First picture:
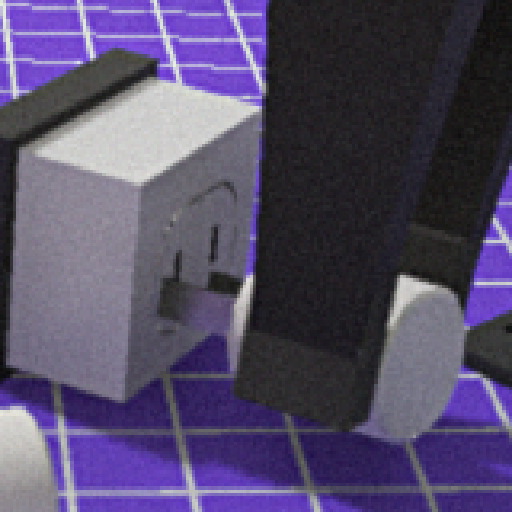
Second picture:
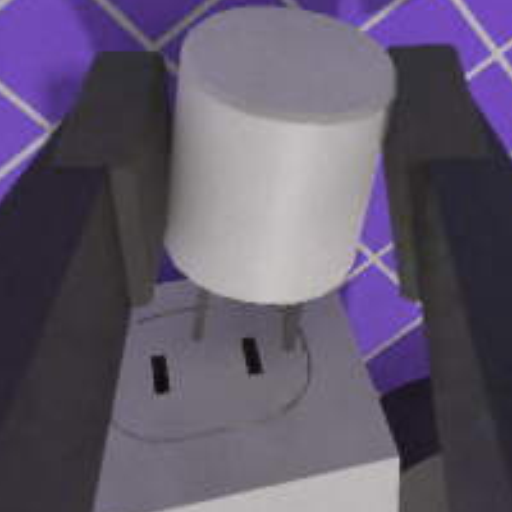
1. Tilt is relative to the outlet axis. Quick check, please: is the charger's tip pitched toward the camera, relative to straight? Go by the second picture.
No

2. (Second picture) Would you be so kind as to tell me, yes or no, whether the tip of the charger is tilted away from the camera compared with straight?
Yes

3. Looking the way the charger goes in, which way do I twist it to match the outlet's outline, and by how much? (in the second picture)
Counterclockwise, 13°

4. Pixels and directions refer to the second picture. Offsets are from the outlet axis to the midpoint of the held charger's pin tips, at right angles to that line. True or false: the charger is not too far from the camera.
False

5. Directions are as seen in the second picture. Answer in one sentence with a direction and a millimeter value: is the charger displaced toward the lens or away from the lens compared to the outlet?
It is displaced 4.0 mm away from the lens.

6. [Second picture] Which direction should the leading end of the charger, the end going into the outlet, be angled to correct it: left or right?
right

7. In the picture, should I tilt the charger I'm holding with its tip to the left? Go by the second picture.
No

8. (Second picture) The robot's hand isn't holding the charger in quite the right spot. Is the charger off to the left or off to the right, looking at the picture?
It's off to the right.
